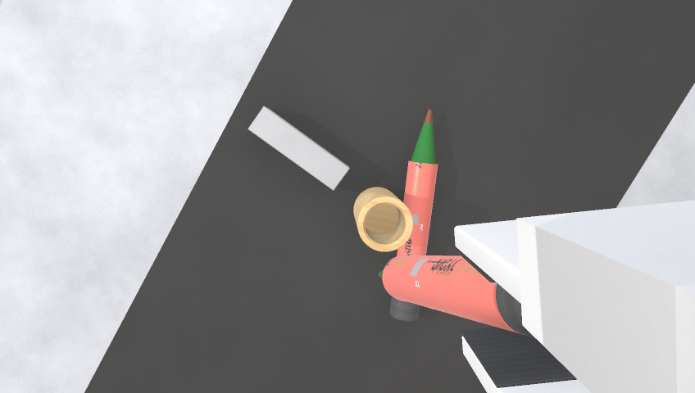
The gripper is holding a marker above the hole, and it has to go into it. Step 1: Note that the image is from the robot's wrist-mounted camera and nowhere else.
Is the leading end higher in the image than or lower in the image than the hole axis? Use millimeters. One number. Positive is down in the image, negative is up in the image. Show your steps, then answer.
Leading end at [380, 274], hole at [385, 224]
Gap along the axis ≈ 26.0 mm
Pushed straight in, it lands at [375, 260]
Its miss has a component of 36.1 px down in the image
Scale that way ≈ 1.75 px/mm
Offset = 36.1 / 1.75 = 20.6 mm
=> 20.6

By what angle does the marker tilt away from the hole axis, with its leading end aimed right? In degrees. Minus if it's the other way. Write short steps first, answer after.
Leading end at [380, 274]
50 mm back along its center line: [416, 279]
If it were straight, that would be at [393, 310]
The difference has a component of 24.1 px right
At about 2.5 px/mm, that's 24.1 / 2.5 = 9.6 mm
Its tail end leans asin(9.6 / 50) = 11° that way, so its leading end points left
=> -11

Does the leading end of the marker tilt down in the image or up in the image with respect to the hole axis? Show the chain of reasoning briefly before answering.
Leading end at [380, 274]
50 mm back along its center line: [416, 279]
If it were straight, that would be at [393, 310]
The difference has a component of 29.1 px up in the image
At about 2.42 px/mm, that's 29.1 / 2.42 = 12.0 mm
Its tail end leans asin(12.0 / 50) = 14° that way, so its leading end points down in the image
=> down
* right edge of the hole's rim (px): [406, 224]
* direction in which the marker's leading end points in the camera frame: [-0.22, 0.13, 0.97]
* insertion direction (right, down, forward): [-0.03, -0.12, 0.99]
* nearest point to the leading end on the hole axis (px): [391, 234]
